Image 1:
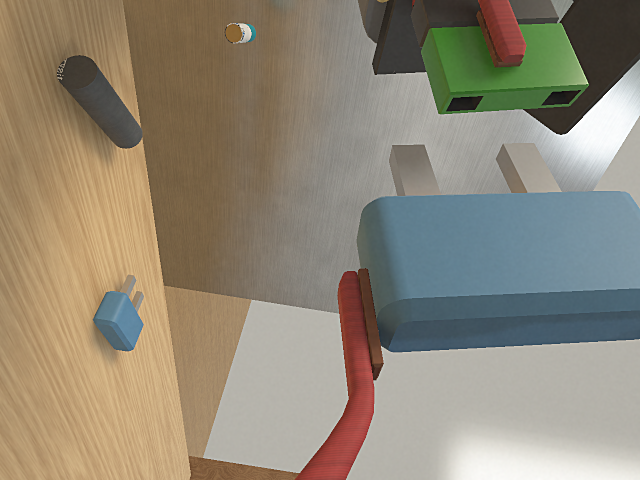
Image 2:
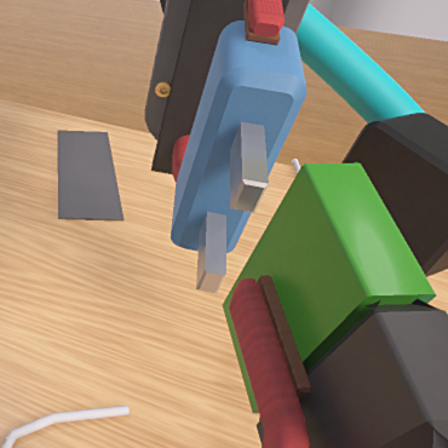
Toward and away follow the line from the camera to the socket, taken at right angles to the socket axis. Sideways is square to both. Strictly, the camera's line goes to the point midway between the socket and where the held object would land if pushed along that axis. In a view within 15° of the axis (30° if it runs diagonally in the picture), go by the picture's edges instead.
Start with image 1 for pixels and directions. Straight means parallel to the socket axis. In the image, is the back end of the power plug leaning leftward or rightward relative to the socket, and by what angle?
Rightward, 5°
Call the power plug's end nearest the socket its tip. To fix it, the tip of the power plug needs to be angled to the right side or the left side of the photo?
It needs to be angled to the right side.
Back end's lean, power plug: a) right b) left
a
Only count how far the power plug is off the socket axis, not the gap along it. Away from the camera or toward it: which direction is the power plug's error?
Toward the camera.
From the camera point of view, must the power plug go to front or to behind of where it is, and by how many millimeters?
To behind, 9 mm
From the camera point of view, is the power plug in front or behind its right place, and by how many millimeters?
In front, 9 mm
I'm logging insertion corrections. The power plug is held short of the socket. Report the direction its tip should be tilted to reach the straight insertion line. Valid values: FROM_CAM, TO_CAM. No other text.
TO_CAM
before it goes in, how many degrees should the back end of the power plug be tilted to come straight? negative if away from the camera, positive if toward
-16°
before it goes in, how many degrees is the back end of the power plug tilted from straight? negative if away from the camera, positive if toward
+16°
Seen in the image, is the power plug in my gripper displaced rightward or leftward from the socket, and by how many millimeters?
Leftward, 12 mm
